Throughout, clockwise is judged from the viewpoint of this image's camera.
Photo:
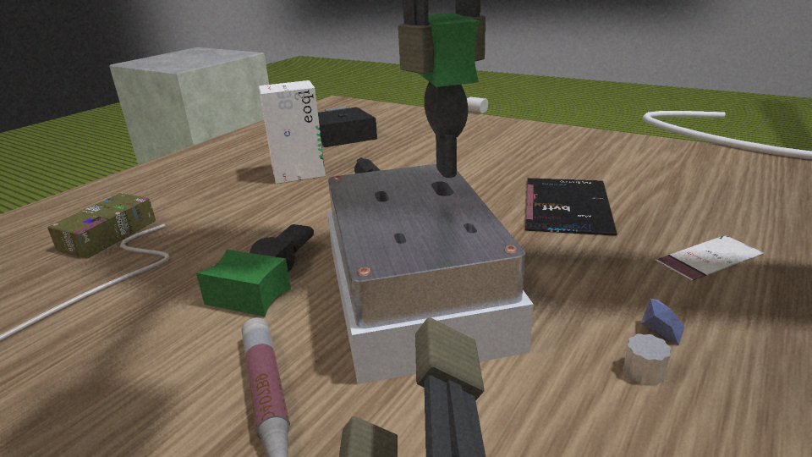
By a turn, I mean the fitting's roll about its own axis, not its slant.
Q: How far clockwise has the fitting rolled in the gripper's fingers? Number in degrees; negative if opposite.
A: 28

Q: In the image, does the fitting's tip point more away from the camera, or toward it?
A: away
